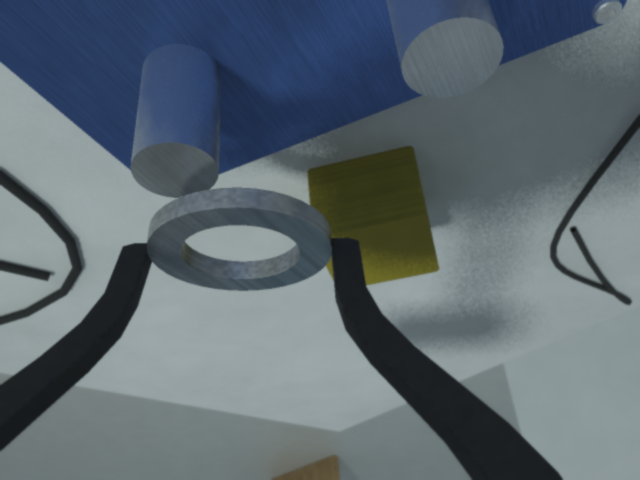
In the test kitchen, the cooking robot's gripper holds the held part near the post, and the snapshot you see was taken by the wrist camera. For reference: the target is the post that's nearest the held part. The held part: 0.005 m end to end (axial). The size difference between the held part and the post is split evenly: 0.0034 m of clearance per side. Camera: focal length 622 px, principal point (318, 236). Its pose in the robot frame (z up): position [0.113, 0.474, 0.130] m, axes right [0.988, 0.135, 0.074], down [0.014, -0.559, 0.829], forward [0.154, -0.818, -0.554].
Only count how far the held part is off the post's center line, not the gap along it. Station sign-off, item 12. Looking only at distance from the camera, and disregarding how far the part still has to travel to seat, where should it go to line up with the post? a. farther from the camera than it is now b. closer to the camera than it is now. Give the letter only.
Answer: b

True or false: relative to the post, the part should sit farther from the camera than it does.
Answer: False

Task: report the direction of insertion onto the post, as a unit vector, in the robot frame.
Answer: [0.00, 0.00, -1.00]

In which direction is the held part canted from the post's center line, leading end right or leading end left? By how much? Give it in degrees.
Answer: Right, 1°

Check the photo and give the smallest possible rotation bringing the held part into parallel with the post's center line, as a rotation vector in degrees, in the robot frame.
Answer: [-6, 1, 0]

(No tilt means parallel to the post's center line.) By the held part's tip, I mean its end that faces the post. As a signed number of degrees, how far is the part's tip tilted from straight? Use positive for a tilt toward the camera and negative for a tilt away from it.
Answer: +6°

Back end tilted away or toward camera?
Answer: away
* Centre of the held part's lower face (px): (241, 235)
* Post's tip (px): (175, 171)
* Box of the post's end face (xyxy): [130, 142, 218, 197]
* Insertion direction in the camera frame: [-0.07, -0.83, 0.55]
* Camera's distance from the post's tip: 14.3 cm
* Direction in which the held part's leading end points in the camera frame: [-0.04, -0.88, 0.47]
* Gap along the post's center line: 12.8 mm
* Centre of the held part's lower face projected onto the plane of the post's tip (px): (241, 190)
